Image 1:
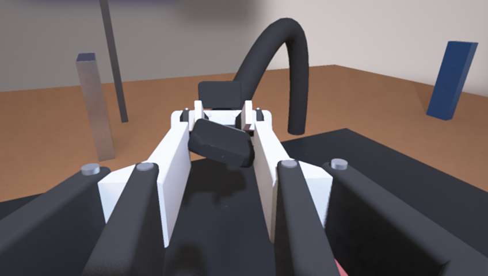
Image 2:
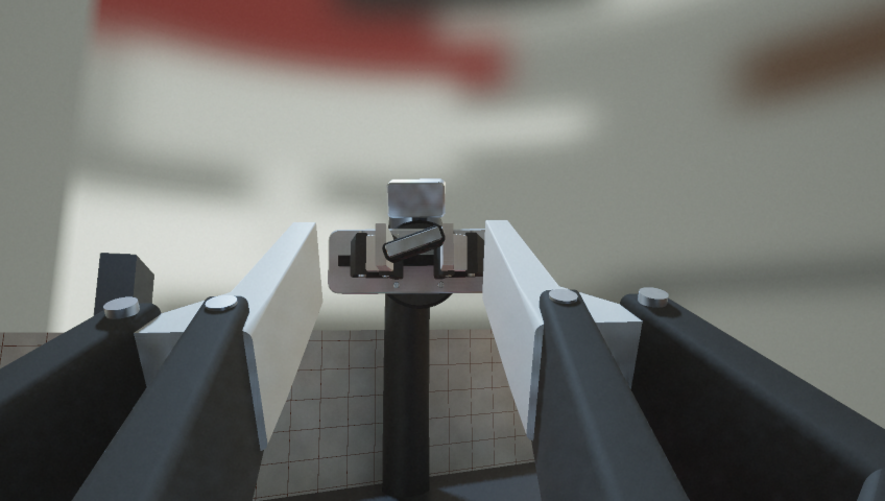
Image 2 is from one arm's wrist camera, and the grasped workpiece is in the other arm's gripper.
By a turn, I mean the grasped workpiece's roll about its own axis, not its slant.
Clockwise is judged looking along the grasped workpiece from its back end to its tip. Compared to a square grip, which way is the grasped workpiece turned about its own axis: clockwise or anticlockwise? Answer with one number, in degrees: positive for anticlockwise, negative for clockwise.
-19.2
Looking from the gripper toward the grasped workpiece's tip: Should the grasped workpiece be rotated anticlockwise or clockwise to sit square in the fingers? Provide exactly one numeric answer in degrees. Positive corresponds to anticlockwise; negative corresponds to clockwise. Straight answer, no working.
19.2
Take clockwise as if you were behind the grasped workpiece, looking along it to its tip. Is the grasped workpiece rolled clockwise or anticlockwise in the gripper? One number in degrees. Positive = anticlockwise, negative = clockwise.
-19.2
